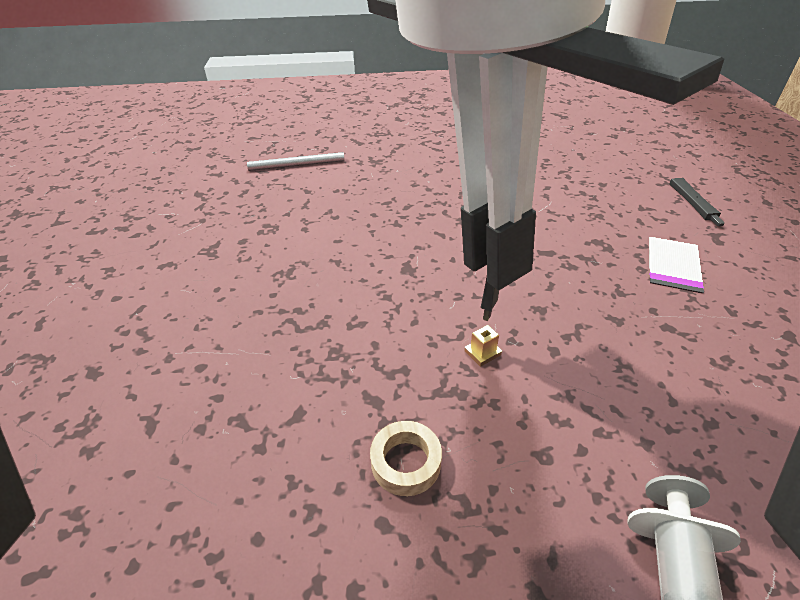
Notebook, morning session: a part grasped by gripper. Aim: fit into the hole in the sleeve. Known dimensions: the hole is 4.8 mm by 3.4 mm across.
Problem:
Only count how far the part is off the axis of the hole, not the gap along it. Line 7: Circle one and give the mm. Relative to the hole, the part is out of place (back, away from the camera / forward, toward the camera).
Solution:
Back, away from the camera, 3.1 mm
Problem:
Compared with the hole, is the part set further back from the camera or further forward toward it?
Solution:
Further back
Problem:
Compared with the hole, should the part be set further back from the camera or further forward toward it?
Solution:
Further forward
